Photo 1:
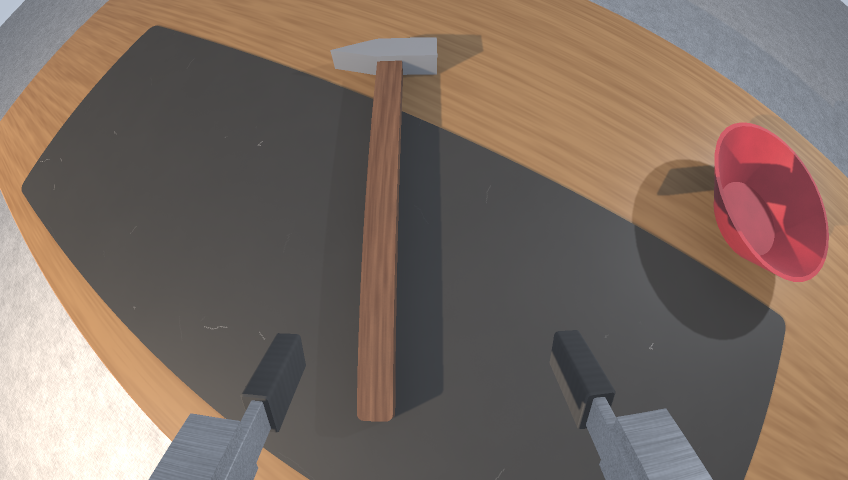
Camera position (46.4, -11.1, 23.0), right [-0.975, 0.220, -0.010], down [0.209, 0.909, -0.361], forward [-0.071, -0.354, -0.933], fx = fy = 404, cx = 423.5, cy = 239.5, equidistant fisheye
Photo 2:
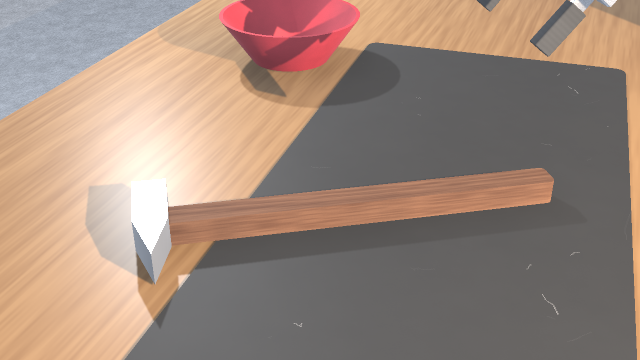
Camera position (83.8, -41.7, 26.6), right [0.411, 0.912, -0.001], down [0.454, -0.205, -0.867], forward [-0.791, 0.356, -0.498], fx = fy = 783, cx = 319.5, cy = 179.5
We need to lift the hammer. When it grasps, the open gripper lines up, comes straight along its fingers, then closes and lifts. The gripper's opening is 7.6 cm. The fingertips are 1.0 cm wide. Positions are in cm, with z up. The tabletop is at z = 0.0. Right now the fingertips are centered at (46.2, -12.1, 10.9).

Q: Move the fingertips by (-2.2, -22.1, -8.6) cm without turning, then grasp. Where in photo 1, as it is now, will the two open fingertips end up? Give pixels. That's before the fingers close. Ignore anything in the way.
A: (339, 52) and (440, 49)

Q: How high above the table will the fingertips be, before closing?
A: 2.3 cm

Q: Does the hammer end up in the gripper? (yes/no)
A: no

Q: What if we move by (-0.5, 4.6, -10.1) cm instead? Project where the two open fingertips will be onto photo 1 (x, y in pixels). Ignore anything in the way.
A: (384, 448) and (525, 443)

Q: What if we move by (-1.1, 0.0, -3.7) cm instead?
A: (357, 355) and (549, 350)
